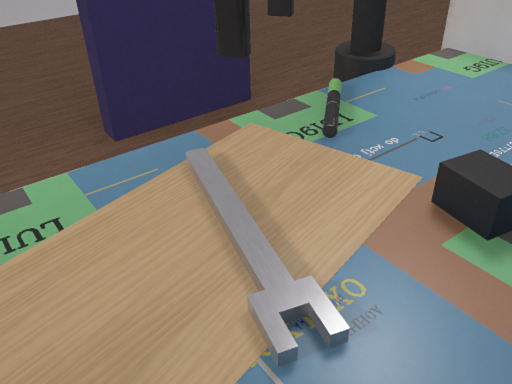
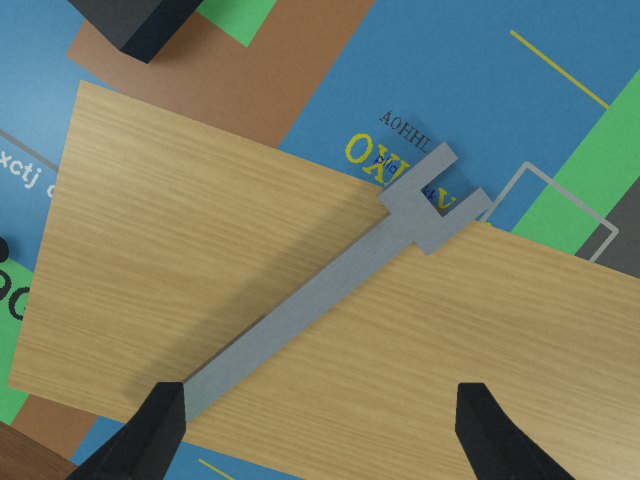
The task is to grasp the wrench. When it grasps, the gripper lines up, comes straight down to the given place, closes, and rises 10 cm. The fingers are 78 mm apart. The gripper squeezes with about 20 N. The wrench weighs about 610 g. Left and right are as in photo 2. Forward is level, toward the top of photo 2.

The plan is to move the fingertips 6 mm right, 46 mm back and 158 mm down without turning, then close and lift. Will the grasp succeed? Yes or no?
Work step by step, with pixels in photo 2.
Open fingertips: (269, 337) and (391, 337)
Their height above the table: 5 mm
Way in: a finger hits the wrench at (255, 331).
Answer: No

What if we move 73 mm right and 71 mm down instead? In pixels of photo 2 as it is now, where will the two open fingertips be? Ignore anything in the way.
(398, 318) and (577, 318)

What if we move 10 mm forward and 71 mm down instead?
(230, 295) and (411, 296)

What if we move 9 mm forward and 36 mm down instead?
(212, 328) and (428, 329)

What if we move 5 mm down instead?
(190, 397) and (450, 398)

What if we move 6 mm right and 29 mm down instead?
(224, 362) and (448, 362)

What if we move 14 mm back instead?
(188, 451) and (452, 452)

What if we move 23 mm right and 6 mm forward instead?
(265, 389) and (538, 389)

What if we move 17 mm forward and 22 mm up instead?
(155, 390) and (485, 390)
